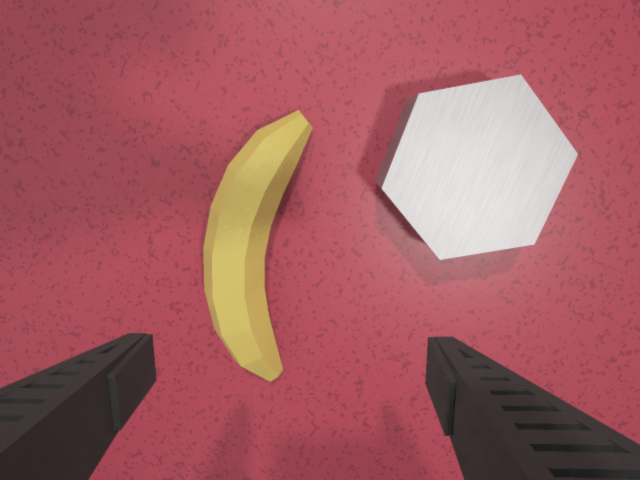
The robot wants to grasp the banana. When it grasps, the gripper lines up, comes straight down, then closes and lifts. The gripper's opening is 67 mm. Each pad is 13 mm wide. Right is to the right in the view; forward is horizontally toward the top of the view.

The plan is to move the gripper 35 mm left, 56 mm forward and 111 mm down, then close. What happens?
It slips out of the fingers as they lift.
